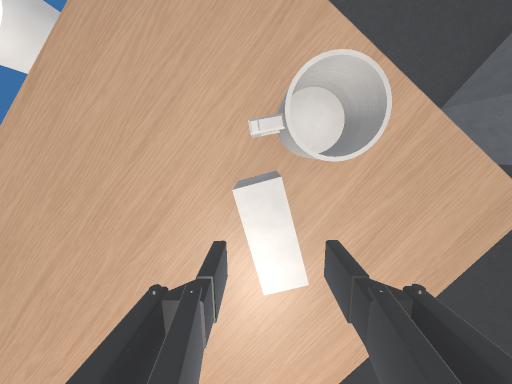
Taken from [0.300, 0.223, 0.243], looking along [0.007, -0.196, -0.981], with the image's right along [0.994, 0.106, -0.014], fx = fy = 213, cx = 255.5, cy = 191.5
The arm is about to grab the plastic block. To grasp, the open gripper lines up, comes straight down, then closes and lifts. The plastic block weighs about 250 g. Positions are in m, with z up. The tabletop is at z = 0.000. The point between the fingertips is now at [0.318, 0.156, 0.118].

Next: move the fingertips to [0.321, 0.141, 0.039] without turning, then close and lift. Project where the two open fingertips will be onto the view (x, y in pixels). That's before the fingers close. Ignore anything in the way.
[240, 233] and [301, 233]

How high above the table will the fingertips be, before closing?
0.039 m

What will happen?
It's held firmly, and lifts cleanly.
